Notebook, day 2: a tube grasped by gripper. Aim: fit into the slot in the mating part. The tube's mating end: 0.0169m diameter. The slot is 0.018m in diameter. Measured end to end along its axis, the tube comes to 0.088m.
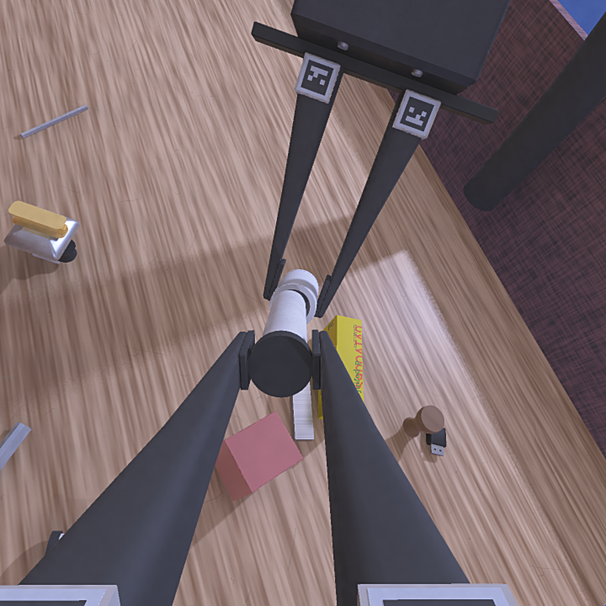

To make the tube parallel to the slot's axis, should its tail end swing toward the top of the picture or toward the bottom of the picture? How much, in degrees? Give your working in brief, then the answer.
Tip at (288,306)
50 mm back along its center line: (285,333)
If it were straight, that would be at (277,336)
The difference has a component of 3.6 px toward the top of the picture
At about 2.41 px/mm, that's 3.6 / 2.41 = 1.5 mm
Its tail end leans asin(1.5 / 50) = 2° that way, so its tip points toward the bottom of the picture
Answer: 2° down
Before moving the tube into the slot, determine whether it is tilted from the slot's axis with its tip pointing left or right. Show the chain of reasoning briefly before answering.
Tip at (288,306)
50 mm back along its center line: (285,333)
If it were straight, that would be at (277,336)
The difference has a component of 8.1 px right
At about 2.52 px/mm, that's 8.1 / 2.52 = 3.2 mm
Its tail end leans asin(3.2 / 50) = 4° that way, so its tip points left
Answer: left
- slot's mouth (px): (292,306)
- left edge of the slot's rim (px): (275,306)
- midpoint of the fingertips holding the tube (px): (283,345)
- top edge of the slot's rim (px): (292,289)
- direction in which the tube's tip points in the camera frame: [0.00, -0.21, 0.98]
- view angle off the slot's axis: 15°
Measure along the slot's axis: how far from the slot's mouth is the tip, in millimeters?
Hard to tell when looking along the axis: probably 0 to 11 mm. A side view would settle it.
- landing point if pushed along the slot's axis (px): (290,303)
